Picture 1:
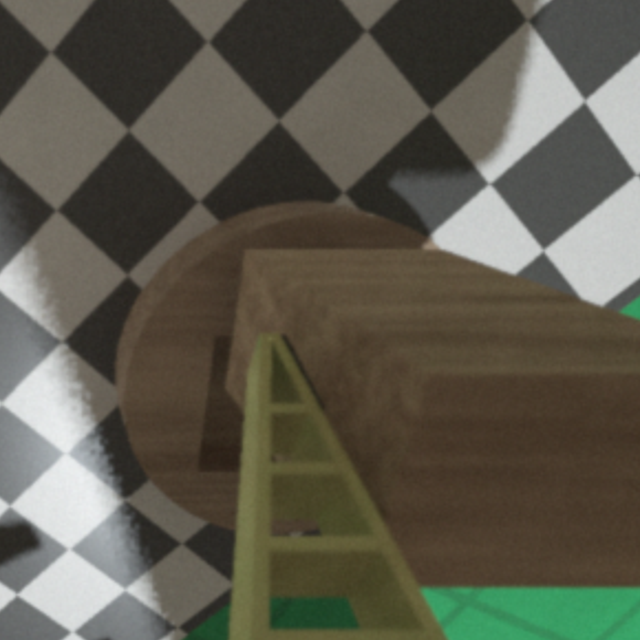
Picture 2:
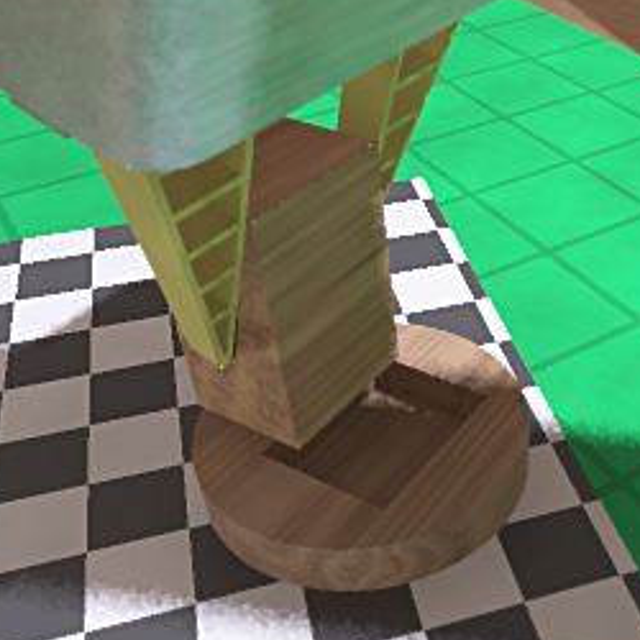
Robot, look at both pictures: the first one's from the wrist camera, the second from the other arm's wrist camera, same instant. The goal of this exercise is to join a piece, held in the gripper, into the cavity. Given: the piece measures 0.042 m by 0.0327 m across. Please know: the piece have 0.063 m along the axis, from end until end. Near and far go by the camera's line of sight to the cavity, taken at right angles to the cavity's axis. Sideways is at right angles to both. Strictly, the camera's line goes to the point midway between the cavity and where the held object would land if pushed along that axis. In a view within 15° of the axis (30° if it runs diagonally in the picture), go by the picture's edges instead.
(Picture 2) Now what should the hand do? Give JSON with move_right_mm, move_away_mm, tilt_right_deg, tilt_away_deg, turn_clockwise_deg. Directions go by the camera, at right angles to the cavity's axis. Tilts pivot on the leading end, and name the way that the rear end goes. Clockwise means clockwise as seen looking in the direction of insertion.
{"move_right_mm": 17.6, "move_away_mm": -16.6, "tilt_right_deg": 0, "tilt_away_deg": 0, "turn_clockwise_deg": 0}
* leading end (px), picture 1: [328, 321]
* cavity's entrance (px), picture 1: [301, 407]
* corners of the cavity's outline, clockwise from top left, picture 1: [215, 335], [416, 335], [379, 471], [197, 471]
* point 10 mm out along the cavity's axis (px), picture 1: [319, 427]
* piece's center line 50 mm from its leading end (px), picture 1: [487, 436]
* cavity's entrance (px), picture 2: [378, 424]
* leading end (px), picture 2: [302, 380]
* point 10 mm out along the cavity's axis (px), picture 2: [375, 394]
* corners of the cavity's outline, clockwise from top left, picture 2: [261, 454], [374, 353], [488, 396], [384, 510]
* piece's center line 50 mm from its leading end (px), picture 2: [270, 214]
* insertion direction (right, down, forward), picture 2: [0.00, 0.77, 0.64]
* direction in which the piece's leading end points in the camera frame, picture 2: [0.00, 0.77, 0.64]
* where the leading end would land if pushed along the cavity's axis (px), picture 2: [305, 394]
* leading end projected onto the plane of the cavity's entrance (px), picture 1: [319, 314]
